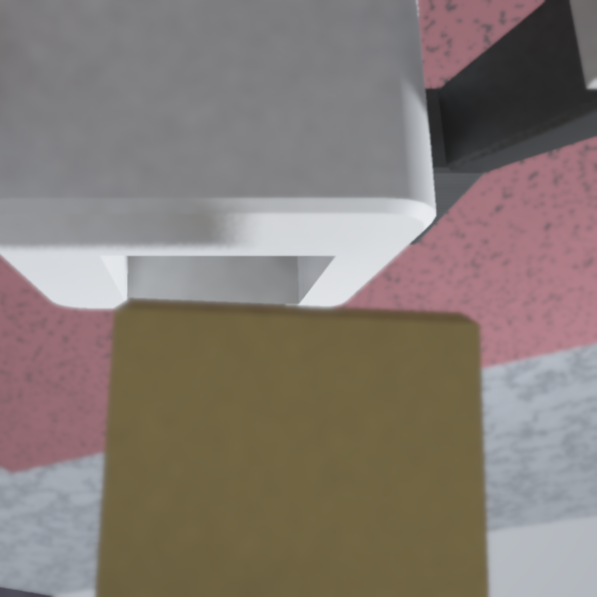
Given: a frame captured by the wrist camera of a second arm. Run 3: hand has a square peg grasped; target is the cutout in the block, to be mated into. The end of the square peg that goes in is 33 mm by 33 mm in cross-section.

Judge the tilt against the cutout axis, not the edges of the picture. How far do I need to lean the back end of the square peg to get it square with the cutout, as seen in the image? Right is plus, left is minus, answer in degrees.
3°
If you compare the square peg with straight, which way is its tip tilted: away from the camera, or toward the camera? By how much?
Toward the camera, 2 degrees
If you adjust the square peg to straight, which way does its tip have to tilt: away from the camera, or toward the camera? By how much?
Away from the camera, 2 degrees
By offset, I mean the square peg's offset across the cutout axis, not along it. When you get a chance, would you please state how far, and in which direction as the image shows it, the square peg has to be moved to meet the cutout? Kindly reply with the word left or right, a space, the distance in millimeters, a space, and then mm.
left 8.2 mm
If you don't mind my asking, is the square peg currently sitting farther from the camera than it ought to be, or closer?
closer
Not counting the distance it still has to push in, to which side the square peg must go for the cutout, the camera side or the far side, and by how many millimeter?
To the far side, 30.9 mm.
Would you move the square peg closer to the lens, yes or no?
No
